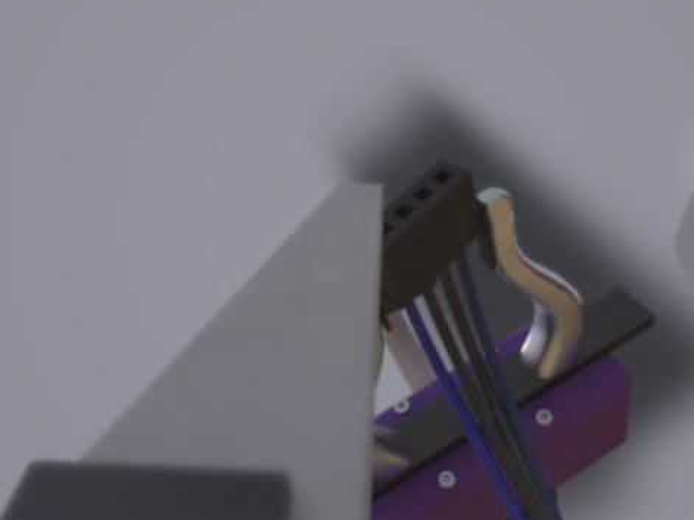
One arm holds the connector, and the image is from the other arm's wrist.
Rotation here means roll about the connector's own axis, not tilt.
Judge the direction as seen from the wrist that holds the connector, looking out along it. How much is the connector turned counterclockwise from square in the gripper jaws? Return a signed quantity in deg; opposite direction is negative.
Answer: -17
